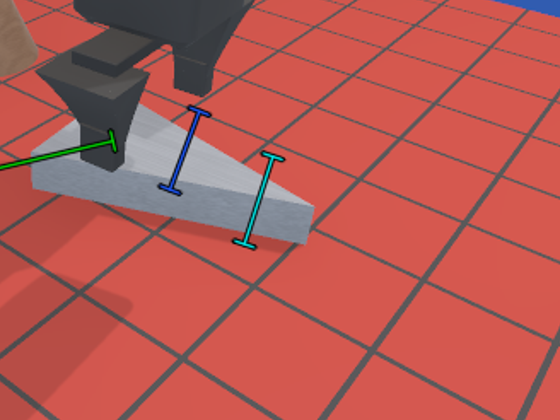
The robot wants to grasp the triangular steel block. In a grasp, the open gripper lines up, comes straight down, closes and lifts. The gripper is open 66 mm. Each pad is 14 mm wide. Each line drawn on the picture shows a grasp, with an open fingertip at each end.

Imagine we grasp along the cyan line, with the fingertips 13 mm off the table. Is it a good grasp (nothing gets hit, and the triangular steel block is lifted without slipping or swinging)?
No
